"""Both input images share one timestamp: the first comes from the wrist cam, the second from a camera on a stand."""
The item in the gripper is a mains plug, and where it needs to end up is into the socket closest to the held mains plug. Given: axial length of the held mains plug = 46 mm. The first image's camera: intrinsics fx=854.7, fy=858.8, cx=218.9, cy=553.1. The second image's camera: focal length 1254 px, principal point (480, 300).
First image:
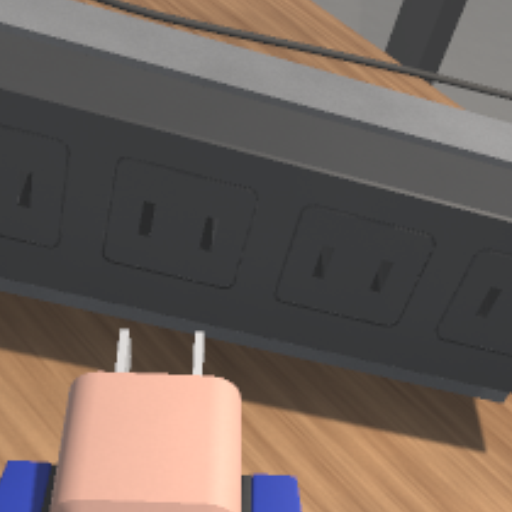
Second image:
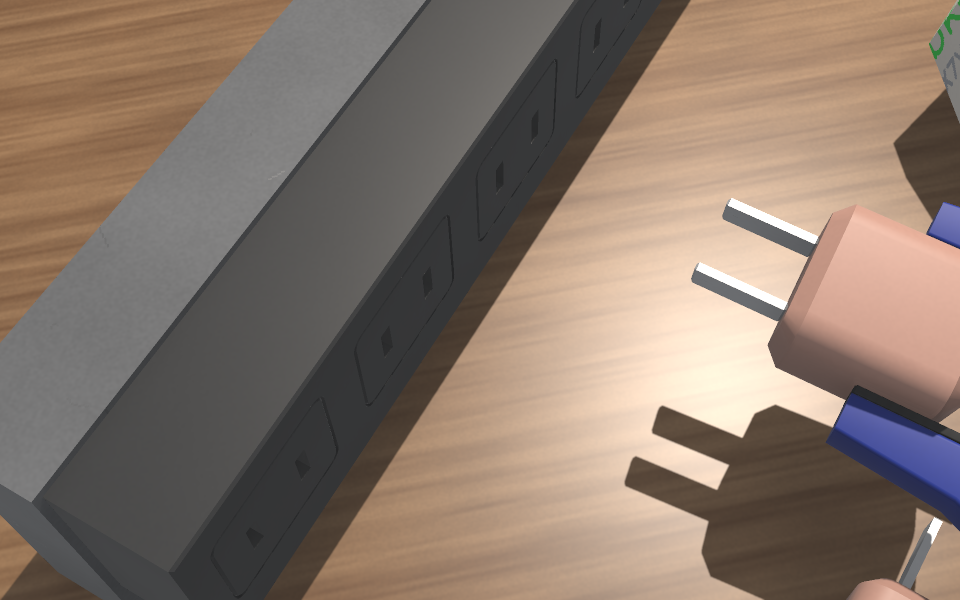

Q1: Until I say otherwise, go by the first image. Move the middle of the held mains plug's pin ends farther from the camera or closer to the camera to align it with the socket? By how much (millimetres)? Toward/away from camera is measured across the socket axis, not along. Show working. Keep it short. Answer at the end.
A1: The first image: tip at (162, 343), socket at (178, 227)
The second image: tip at (709, 239), socket at (517, 151)
Let g be the gap along the axis, d the offset away from the first image's camera, and s the offset to the right in the first image
s ≈ -0.1 mm
In the first image it looks 19.0 mm out along the axis: 0.51 g + 0.86 d = 19.0
In the second image it looks 35.4 mm out along the axis: 0.96 g + 0.25 d + 0.14 s = 35.4
Solving: g = 36.8 mm, d = 0.3 mm
=> closer, 0.3 mm
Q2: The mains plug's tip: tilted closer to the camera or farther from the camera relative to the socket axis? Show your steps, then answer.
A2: Tip at (162, 343)
30 mm back along its center line: (152, 477)
If it were straight, that would be at (146, 466)
The difference has a component of 10.2 px farther from the camera
At about 4.6 px/mm, that's 10.2 / 4.6 = 2.2 mm
Its tail end leans asin(2.2 / 30) = 4° that way, so its tip points closer to the camera
=> closer
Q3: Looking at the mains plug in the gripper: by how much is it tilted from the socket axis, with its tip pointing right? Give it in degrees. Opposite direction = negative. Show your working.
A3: Tip at (162, 343)
30 mm back along its center line: (152, 477)
If it were straight, that would be at (146, 466)
The difference has a component of 6.9 px right
At about 6.58 px/mm, that's 6.9 / 6.58 = 1.0 mm
Its tail end leans asin(1.0 / 30) = 2° that way, so its tip points left
=> -2
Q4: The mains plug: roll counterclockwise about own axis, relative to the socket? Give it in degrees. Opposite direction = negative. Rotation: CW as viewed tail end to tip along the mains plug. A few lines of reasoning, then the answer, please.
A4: Across its tip, its midline runs from (121, 341) to (203, 344)
Matched to the socket, that would run from (122, 335) to (202, 350)
So it's rolled about 11° counterclockwise
=> 11
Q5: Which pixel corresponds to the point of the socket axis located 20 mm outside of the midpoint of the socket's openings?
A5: (170, 284)
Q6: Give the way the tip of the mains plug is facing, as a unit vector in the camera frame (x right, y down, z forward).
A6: [0.02, -0.82, 0.57]
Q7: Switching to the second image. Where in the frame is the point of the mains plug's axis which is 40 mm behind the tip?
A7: (936, 342)
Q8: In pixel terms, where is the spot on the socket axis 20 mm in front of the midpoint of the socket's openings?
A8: (619, 197)
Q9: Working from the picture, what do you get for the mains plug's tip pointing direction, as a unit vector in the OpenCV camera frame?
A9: [-0.89, -0.43, 0.18]
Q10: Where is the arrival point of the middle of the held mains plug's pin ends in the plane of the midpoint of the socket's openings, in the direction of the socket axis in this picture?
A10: (517, 153)
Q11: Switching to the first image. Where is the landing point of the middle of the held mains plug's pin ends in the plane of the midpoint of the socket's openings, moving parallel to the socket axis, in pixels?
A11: (177, 228)
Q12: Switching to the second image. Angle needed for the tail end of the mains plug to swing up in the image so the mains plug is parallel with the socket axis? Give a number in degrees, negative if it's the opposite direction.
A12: 0
